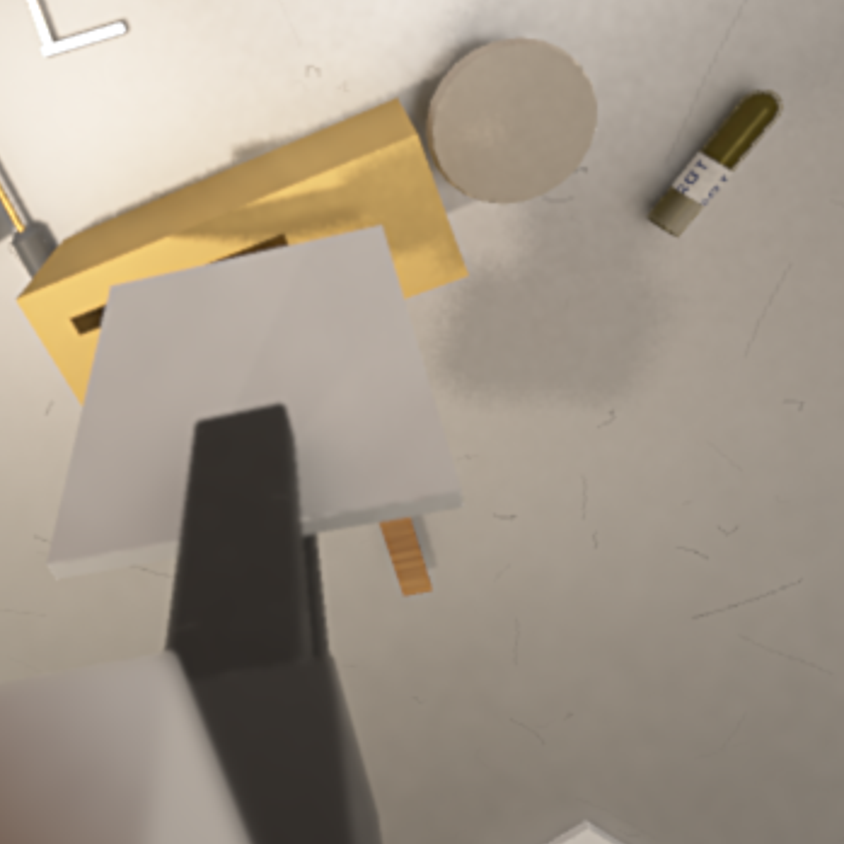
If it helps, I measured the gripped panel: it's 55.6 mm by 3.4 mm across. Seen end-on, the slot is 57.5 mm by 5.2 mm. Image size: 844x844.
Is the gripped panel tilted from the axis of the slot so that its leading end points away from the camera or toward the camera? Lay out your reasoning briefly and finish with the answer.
Leading end at (245, 262)
30 mm back along its center line: (246, 360)
If it were straight, that would be at (231, 332)
The difference has a component of 23.8 px away from the camera
At about 5.27 px/mm, that's 23.8 / 5.27 = 4.5 mm
Its tail end leans asin(4.5 / 30) = 9° that way, so its leading end points toward the camera
Answer: toward

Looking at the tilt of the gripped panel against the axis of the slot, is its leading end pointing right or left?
left

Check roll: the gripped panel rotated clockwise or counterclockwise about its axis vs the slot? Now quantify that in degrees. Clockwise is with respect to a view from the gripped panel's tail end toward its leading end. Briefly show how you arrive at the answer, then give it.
Across its leading end, its midline runs from (113, 291) to (383, 231)
Matched to the slot, that would run from (123, 310) to (376, 210)
So it's rolled about 10° clockwise
Answer: 10° clockwise

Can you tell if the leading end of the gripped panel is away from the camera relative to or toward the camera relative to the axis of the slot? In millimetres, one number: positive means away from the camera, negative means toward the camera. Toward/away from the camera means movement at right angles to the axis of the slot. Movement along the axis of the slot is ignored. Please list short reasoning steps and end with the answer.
Leading end at (245, 262), slot at (177, 286)
Gap along the axis ≈ 24.5 mm
Pushed straight in, it lands at (253, 221)
Its miss has a component of 84.3 px toward the camera
Scale that way ≈ 3.94 px/mm
Offset = 84.3 / 3.94 = 21.4 mm
Answer: -21.4
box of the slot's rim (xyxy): [69, 233, 292, 336]
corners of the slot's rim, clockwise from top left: (69, 318), (283, 233), (292, 252), (79, 336)
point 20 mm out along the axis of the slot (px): (163, 324)
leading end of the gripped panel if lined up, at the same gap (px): (159, 334)
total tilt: 11°
